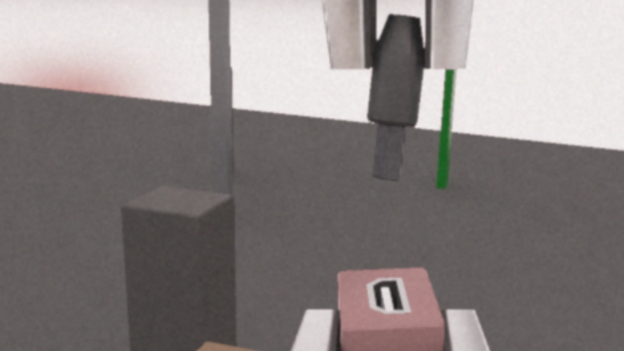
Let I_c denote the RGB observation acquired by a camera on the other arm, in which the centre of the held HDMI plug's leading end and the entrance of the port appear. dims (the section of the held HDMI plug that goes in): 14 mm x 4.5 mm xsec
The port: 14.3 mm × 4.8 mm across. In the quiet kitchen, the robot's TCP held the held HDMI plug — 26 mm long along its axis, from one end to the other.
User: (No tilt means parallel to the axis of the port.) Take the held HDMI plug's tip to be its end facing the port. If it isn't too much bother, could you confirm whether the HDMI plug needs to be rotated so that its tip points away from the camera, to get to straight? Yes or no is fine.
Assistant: Yes
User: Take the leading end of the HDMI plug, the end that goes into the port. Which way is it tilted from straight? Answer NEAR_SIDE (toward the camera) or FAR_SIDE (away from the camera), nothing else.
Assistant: NEAR_SIDE
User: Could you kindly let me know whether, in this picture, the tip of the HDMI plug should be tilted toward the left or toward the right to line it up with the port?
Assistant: The tip should be tilted toward the right.
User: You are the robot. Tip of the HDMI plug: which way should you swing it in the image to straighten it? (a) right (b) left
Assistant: a
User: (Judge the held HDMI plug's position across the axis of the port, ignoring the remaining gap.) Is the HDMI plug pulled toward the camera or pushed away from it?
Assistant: pulled
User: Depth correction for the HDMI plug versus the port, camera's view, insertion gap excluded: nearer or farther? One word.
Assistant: farther
